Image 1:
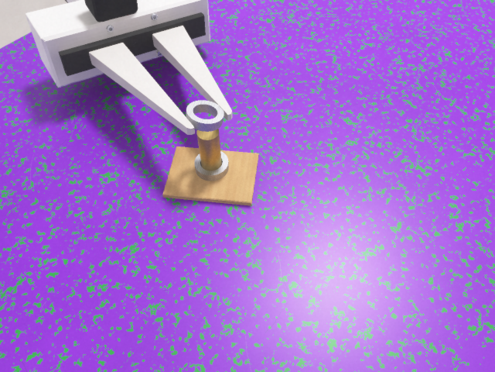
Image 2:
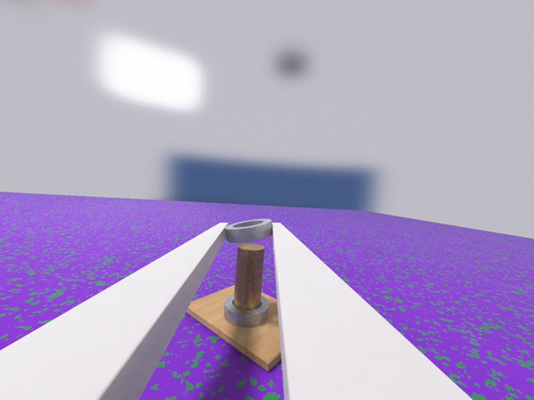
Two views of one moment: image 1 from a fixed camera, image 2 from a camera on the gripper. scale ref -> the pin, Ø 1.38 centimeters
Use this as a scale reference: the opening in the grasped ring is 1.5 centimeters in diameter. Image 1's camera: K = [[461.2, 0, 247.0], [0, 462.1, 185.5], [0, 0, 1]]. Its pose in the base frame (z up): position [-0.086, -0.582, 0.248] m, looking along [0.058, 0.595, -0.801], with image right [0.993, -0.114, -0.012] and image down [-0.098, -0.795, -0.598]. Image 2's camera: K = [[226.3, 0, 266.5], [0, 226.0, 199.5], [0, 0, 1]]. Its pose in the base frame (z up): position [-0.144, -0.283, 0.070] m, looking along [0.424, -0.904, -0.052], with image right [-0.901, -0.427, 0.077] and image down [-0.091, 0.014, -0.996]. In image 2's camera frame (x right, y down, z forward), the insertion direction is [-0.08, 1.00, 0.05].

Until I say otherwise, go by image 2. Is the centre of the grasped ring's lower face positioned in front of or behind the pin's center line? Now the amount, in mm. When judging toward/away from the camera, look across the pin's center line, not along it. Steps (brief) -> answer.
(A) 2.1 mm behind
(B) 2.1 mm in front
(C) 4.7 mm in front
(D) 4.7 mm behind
Image 2: bottom at x=250, y=236, pin at x=251, y=246
Image 1: bottom at x=204, y=119, pin at x=207, y=131
Let g be the gap along the axis, d the offset away from image 2's camera, and s the offset to the right in image 2
s ≈ -0.8 mm
In image 2 it looks 4.7 mm out along the axis: 0.97 g + 0.26 d = 4.7
In image 1 it looks 7.5 mm out along the axis: 0.69 g - 0.64 d - 0.33 s = 7.5
Solving: g = 6.1 mm, d = -4.7 mm
Answer: C
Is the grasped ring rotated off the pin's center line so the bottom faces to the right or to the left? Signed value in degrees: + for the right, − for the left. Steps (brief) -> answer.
Bottom at x=250, y=236
10 mm back along its center line: x=247, y=216
If it were straight, that would be at x=251, y=216
The difference has a component of 4.7 px to the left
At about 2.08 px/mm, that's 4.7 / 2.08 = 2.3 mm
Its rear end leans asin(2.3 / 10) = 13° that way, so its bottom points to the right
Answer: 13
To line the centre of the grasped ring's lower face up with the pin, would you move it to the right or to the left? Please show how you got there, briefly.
Bottom at x=250, y=236, pin at x=251, y=246
Gap along the axis ≈ 6.1 mm
Pushed straight on, it lands at x=249, y=248
Its miss has a component of 1.7 px to the left
Scale that way ≈ 2.02 px/mm
Offset = 1.7 / 2.02 = 0.8 mm
Answer: Right
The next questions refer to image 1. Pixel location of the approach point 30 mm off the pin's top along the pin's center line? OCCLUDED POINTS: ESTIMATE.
x=203, y=95
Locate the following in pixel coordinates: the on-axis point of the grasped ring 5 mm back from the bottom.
x=205, y=113
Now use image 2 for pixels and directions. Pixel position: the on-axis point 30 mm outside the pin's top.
x=255, y=187
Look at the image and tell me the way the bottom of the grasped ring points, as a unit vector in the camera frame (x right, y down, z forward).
[0.15, 0.99, 0.06]
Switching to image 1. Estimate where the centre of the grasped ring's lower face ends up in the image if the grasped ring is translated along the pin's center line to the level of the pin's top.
x=205, y=126
